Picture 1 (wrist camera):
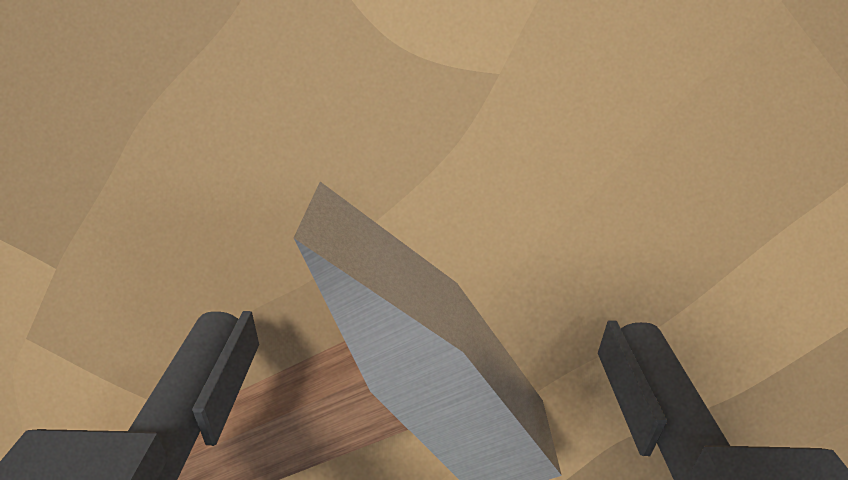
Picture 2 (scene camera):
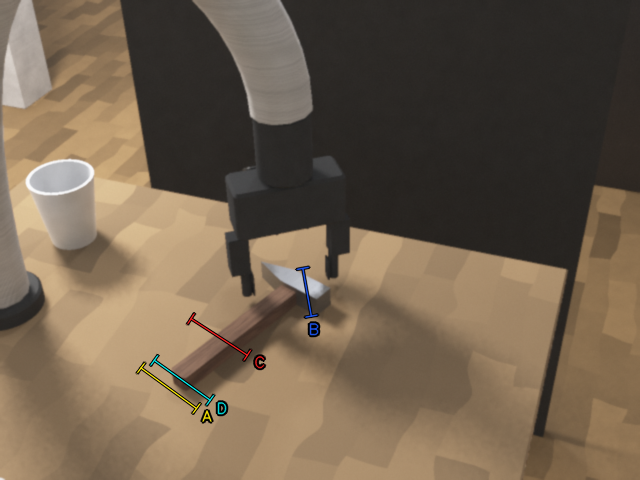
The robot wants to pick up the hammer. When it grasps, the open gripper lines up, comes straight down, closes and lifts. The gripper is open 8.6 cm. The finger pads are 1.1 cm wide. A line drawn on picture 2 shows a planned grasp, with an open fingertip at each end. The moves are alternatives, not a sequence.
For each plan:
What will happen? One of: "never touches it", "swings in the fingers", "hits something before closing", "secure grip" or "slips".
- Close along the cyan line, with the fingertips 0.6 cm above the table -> swings in the fingers
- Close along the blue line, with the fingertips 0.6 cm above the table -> secure grip
